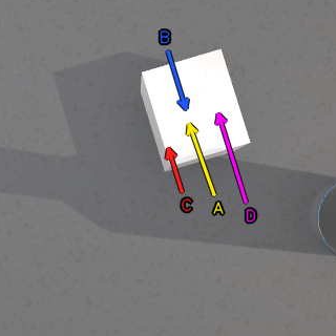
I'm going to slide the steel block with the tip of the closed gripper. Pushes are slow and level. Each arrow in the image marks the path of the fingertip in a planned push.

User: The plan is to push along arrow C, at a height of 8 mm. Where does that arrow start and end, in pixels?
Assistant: From (181, 191) to (168, 149)

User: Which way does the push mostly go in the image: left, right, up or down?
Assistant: up

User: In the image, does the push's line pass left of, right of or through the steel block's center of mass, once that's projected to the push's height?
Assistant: Left of it

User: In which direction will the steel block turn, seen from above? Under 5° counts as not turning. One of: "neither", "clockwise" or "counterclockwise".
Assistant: clockwise
